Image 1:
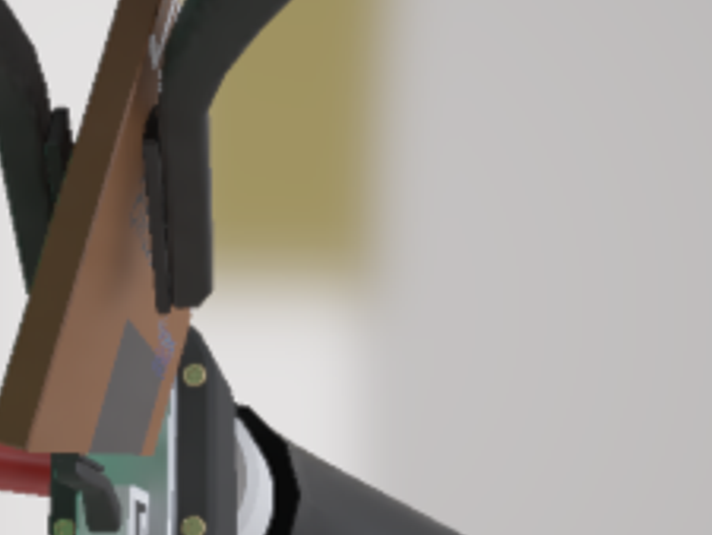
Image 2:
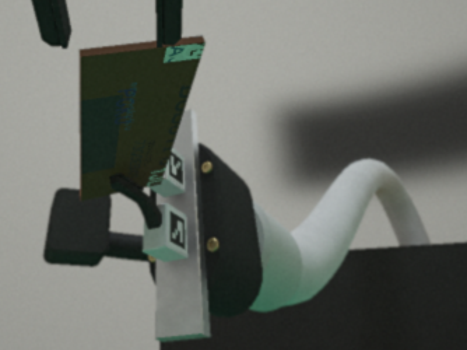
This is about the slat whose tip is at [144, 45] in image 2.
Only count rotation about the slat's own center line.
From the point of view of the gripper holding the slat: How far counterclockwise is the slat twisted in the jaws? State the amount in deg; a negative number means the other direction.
-15.6
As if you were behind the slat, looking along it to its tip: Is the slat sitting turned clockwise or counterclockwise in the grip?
Clockwise
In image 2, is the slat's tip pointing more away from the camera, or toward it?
Toward
